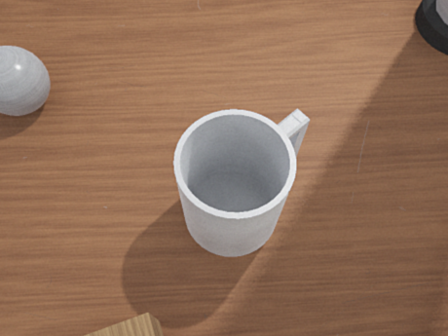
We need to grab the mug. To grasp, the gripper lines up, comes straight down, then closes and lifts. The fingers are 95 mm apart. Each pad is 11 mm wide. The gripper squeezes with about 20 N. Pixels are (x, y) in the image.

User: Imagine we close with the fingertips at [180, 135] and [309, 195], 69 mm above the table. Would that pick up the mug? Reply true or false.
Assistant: true
